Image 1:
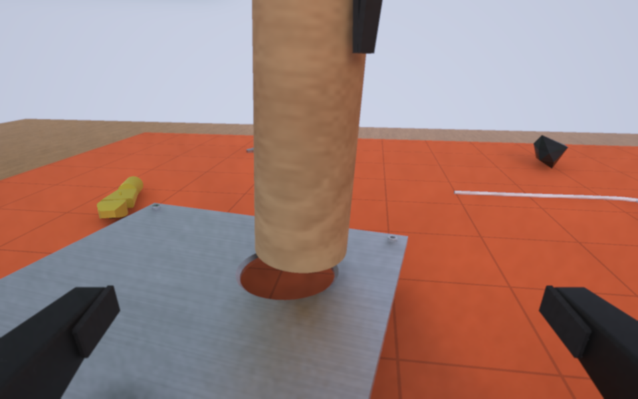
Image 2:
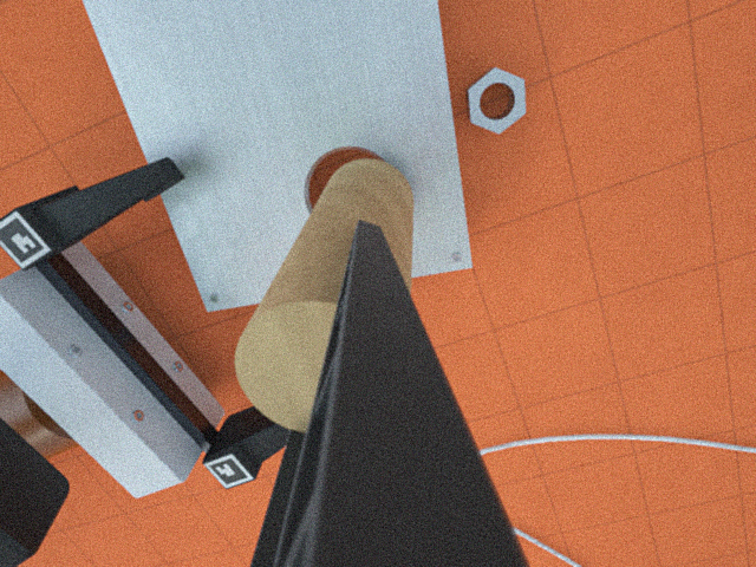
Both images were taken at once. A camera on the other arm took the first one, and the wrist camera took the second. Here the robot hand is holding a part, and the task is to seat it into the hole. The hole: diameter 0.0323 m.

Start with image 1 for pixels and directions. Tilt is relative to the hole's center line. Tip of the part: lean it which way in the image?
Right

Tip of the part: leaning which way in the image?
Left

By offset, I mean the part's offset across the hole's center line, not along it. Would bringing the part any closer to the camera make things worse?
No

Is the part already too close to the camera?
No

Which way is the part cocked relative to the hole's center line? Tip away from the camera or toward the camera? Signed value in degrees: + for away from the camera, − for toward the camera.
4

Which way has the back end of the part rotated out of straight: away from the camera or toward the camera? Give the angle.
Toward the camera, 4°
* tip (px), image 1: (301, 246)
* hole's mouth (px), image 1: (287, 270)
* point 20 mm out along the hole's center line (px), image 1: (285, 215)
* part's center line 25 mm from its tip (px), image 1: (304, 179)
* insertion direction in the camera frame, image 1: [0.00, 0.94, 0.35]
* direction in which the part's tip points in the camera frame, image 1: [-0.06, 0.91, 0.41]
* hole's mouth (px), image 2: (351, 195)
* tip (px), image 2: (368, 203)
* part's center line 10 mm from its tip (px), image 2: (366, 213)
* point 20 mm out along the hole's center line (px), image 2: (345, 210)
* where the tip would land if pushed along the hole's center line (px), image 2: (369, 199)
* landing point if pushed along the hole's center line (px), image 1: (301, 262)
